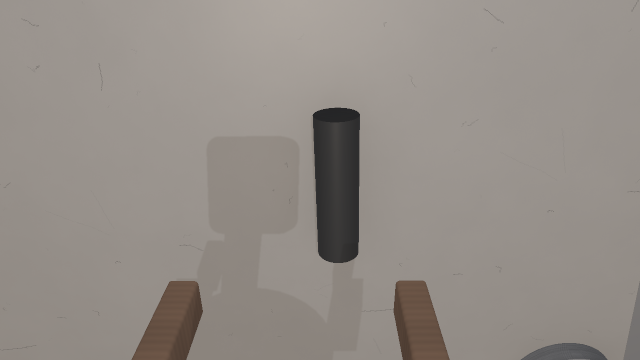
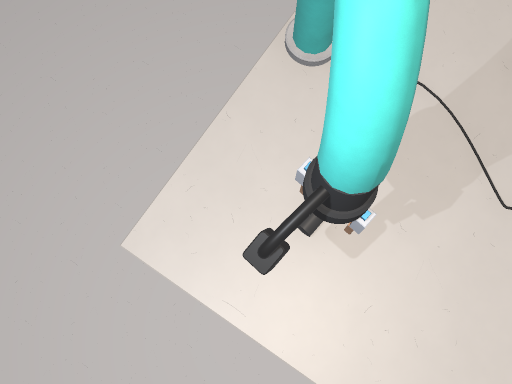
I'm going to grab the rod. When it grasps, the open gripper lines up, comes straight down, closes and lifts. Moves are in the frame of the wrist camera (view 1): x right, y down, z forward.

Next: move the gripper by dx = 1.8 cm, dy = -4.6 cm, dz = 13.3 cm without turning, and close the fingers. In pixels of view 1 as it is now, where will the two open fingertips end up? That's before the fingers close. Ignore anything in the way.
[285, 168] and [387, 168]

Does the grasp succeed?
No

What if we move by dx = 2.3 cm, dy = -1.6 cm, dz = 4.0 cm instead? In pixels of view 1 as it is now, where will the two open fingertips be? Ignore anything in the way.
[281, 234] and [434, 233]

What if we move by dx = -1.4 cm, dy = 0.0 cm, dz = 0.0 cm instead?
[157, 297] and [350, 296]

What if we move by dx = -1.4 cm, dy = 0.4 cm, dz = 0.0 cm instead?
[159, 309] and [352, 309]

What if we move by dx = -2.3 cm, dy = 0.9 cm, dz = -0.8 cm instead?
[121, 331] and [325, 331]

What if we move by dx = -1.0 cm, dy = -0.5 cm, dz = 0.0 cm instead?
[170, 282] and [363, 282]

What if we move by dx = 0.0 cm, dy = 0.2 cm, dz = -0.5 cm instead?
[197, 307] and [396, 307]

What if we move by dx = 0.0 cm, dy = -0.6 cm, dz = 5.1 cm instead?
[231, 254] and [375, 253]
